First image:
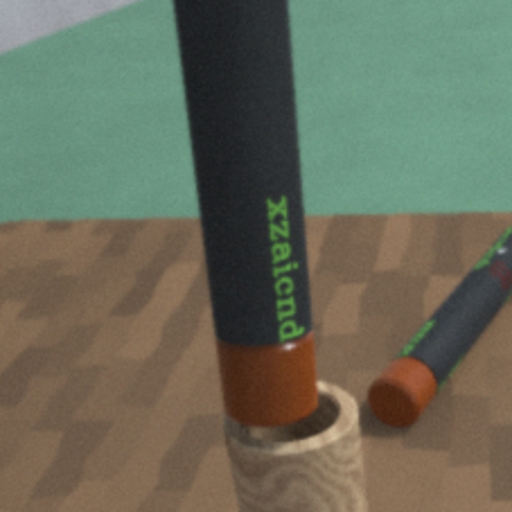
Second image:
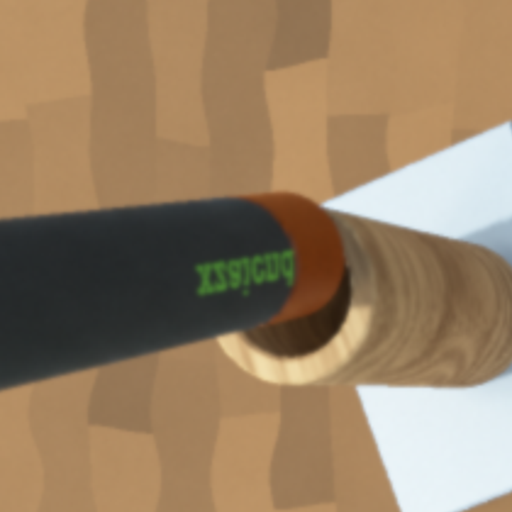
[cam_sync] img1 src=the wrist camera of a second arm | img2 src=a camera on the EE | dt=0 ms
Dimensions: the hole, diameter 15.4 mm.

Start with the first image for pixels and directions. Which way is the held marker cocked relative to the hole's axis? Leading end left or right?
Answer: left
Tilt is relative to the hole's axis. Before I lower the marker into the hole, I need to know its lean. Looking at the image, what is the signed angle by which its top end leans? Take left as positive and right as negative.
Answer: -3°
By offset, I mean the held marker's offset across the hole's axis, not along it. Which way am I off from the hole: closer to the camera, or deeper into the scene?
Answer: Closer to the camera.
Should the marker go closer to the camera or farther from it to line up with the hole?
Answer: Farther
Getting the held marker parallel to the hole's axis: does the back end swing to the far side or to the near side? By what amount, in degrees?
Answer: 9° to the near side
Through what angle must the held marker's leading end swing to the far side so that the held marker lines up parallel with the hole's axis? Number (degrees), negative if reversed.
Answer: 9
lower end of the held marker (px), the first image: (272, 410)
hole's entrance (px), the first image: (290, 413)
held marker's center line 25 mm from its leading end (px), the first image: (255, 248)
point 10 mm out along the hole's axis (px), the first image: (282, 358)
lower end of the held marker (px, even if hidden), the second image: (289, 254)
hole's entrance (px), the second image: (289, 292)
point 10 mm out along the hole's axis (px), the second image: (246, 286)
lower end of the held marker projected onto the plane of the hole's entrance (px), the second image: (302, 256)
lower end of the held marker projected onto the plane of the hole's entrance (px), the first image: (274, 427)
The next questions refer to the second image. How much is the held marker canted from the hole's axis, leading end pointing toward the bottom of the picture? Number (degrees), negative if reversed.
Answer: -9
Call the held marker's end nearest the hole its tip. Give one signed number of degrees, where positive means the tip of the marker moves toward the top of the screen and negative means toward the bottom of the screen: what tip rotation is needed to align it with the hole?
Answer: -9
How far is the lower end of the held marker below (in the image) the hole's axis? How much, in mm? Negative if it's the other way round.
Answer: -4
